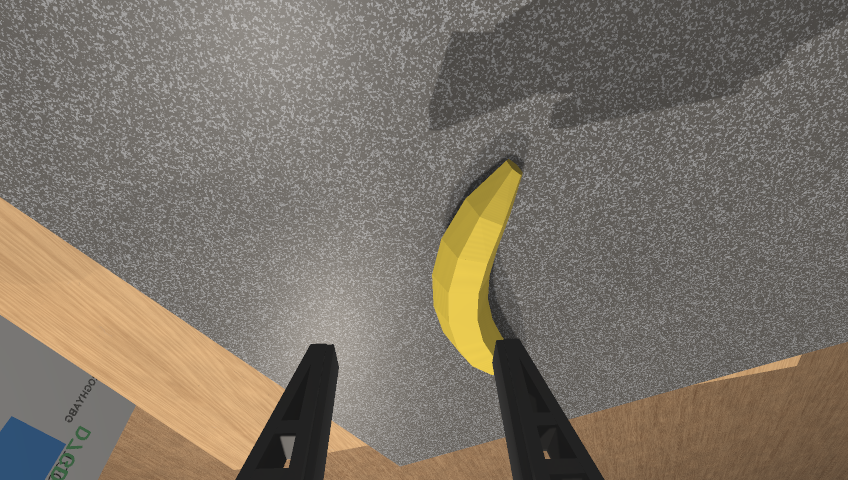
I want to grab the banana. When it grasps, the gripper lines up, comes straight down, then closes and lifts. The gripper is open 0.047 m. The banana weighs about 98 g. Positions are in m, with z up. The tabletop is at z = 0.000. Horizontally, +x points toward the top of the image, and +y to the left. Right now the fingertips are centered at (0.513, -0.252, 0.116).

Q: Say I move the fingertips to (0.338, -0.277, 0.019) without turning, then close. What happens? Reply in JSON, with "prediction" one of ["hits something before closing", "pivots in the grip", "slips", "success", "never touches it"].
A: {"prediction": "never touches it"}

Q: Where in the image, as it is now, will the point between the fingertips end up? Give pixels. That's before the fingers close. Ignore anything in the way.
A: (450, 381)

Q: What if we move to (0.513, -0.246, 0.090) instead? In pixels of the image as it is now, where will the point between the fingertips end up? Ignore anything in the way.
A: (395, 291)

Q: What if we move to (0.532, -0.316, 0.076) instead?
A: (597, 217)
